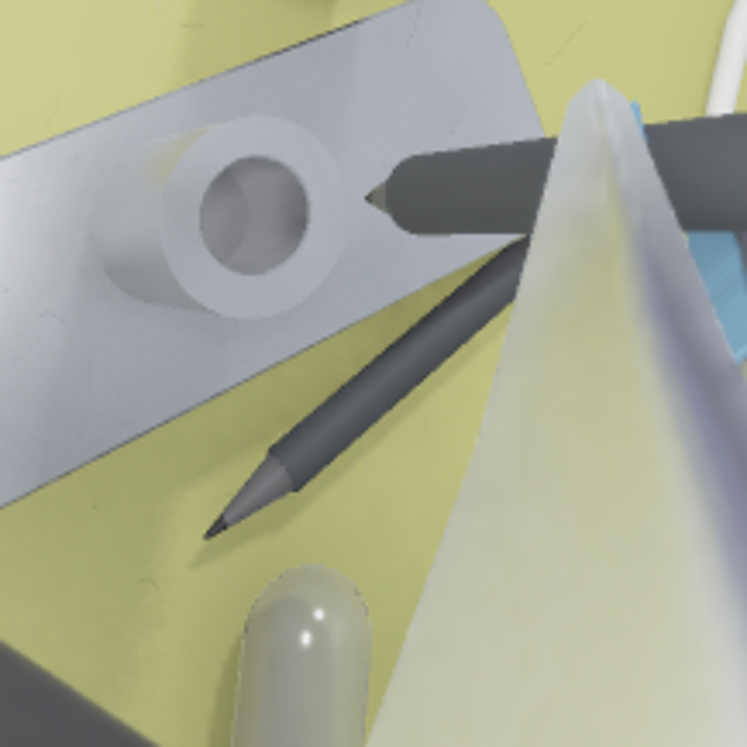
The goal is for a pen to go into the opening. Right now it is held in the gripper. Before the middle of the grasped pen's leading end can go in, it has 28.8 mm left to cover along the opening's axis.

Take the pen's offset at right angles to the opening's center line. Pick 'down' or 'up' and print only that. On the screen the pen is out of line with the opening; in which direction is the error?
up

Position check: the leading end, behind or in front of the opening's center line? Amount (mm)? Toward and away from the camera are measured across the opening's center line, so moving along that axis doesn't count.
4.8 mm behind

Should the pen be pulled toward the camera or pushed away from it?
pulled

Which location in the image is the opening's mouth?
[256, 214]

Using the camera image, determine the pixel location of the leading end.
[367, 198]

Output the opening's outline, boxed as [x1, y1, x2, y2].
[202, 158, 309, 272]

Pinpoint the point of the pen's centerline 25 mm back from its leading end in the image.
[456, 191]

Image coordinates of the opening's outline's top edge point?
[256, 158]

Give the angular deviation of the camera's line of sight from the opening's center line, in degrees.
17.5

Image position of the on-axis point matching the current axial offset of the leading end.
[330, 210]

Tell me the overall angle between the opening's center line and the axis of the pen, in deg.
0.0
